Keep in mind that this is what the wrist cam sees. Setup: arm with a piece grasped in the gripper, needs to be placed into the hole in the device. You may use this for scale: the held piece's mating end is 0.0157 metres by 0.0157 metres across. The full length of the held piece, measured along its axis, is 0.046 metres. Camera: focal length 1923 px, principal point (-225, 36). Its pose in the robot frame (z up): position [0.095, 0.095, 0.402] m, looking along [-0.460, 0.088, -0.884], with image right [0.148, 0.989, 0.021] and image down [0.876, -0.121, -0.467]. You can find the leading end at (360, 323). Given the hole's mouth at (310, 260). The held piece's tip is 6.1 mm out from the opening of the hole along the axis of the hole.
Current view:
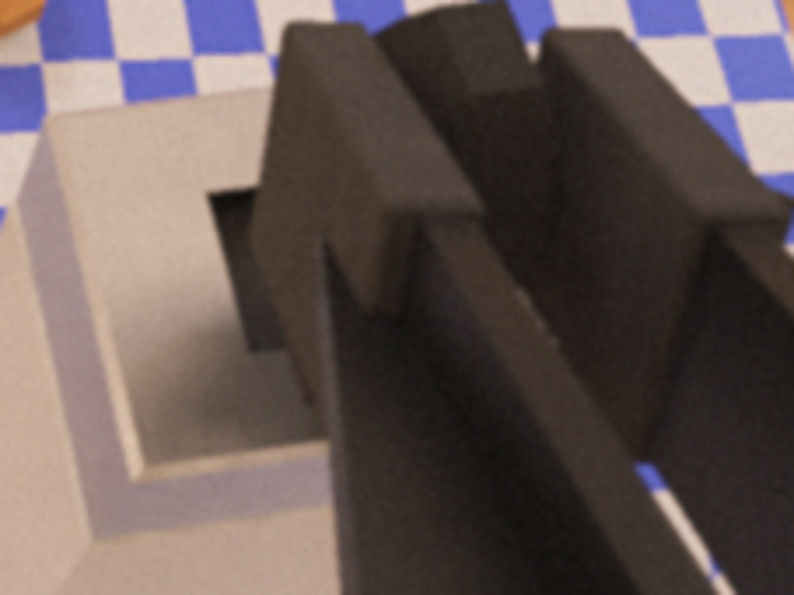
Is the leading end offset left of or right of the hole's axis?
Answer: Right
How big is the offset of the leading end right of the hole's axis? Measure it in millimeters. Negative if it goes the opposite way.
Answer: 2.0
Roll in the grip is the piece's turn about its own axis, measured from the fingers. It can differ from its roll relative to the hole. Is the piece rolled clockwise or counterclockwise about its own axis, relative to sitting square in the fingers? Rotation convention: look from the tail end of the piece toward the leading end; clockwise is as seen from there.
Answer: Counterclockwise
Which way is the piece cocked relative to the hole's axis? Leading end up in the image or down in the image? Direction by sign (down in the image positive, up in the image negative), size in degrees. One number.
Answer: 8
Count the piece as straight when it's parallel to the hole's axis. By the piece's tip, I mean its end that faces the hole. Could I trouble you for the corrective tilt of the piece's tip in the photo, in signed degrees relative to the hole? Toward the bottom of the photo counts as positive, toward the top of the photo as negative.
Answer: -8°
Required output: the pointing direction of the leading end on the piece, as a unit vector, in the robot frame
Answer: [0.14, 0.04, -0.99]
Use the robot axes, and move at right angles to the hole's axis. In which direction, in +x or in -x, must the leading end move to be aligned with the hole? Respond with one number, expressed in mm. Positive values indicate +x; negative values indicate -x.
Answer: -9.0
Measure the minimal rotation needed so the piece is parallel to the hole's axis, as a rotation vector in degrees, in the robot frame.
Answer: [-2, 8, 0]
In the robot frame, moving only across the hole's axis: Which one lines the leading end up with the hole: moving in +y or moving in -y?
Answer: -y
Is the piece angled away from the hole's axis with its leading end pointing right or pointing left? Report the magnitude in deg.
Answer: Right, 3°
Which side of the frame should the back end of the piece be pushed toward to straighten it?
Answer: Right
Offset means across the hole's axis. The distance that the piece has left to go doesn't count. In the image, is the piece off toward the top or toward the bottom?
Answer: Bottom
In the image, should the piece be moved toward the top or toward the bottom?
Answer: Top
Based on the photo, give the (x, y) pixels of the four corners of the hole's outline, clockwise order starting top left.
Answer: (204, 191), (368, 170), (419, 330), (249, 354)
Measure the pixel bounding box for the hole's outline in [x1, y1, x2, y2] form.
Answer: [204, 170, 419, 354]
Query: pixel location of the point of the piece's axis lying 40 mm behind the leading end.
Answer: (467, 90)
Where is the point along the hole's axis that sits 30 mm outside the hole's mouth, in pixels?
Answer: (402, 133)
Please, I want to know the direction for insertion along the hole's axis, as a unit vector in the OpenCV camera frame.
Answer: [-0.02, 0.47, 0.88]
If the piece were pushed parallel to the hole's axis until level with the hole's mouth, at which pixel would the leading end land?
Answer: (342, 344)
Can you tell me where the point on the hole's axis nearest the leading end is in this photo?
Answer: (327, 237)
